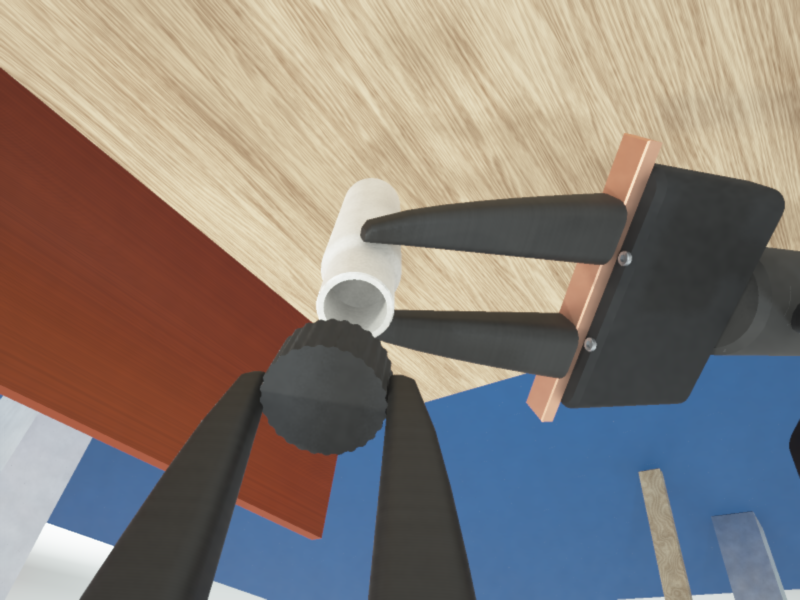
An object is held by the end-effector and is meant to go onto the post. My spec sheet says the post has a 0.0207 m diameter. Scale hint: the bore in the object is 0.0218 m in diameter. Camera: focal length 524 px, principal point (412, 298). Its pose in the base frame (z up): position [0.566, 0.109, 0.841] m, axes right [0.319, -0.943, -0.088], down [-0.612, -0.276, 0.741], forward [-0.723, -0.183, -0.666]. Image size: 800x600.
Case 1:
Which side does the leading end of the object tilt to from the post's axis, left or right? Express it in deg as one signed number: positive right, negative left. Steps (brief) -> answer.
Leading end at (335, 371)
10 mm back along its center line: (326, 395)
If it were straight, that would be at (330, 397)
The difference has a component of 4.1 px left
At about 4.78 px/mm, that's 4.1 / 4.78 = 0.9 mm
Its back end leans asin(0.9 / 10) = 5° that way, so its leading end points right
Answer: +5
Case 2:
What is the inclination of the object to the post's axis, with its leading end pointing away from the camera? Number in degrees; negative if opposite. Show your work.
If it were straight, the object would be seen about 33° from end-on
It's seen about 31° from end-on
Its back end leans 33 - 31 = 2° toward the camera, so its leading end points away from the camera
Answer: +2
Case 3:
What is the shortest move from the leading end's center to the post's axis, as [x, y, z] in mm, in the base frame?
[4.8, -1.5, -2.1]
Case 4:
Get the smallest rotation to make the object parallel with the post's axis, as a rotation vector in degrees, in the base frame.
[5, -2, -2]
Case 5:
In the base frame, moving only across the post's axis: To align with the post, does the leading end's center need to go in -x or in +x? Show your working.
Move right ≈ 2.1 mm, along [0.12, -0.99, -0.03]
Move away from the camera ≈ -5.0 mm, along [-0.90, -0.12, 0.41]
x: 2.1 × 0.12 + -5.0 × -0.9 = 4.8 mm
Answer: +x
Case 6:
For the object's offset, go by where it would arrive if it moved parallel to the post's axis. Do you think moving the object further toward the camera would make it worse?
No
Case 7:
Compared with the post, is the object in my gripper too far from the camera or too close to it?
It's too far from the camera.
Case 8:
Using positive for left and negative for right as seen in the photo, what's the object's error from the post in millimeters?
+2.1 mm
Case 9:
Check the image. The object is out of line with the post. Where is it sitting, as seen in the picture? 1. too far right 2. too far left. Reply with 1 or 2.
2
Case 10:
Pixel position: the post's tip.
(355, 308)
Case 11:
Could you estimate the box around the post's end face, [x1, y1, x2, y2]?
[317, 274, 392, 341]
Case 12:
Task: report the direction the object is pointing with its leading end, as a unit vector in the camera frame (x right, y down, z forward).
[0.05, -0.37, 0.93]
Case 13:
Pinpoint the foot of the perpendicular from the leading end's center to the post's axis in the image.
(347, 354)
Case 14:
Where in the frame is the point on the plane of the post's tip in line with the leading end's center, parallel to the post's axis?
(344, 323)
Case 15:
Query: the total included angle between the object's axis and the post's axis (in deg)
5°
